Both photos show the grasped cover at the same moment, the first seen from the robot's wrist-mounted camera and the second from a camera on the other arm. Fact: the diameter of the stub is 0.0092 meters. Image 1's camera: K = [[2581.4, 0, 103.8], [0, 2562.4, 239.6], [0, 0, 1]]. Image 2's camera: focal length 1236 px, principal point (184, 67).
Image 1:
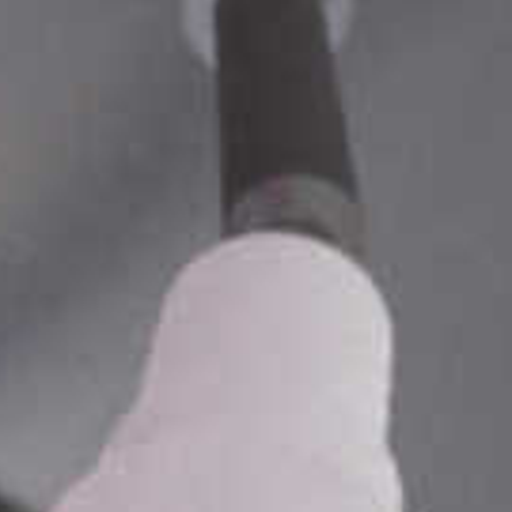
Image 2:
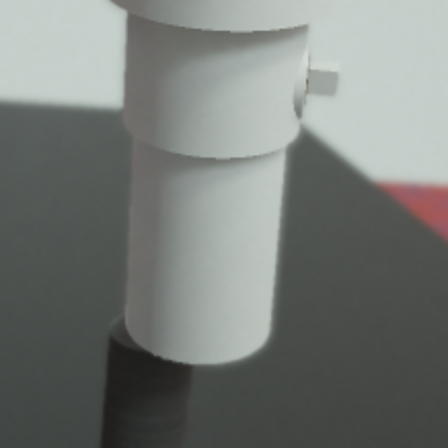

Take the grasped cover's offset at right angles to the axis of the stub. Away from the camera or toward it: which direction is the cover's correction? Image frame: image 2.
Away from the camera.

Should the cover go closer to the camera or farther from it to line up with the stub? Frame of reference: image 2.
Farther

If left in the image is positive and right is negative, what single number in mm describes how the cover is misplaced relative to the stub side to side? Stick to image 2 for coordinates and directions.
-4 mm

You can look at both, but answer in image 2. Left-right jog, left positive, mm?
4 mm

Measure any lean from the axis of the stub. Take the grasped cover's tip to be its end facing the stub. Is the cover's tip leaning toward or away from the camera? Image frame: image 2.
It's leaning away from the camera.

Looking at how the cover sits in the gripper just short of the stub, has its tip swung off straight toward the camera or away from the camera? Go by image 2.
Its tip has swung 6° away from the camera.

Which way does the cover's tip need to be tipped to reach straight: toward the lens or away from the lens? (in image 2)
Toward the lens, by 6°.

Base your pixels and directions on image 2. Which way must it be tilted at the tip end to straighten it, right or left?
left

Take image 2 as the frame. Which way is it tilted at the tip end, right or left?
right

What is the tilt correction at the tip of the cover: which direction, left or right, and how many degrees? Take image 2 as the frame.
Left, 2°
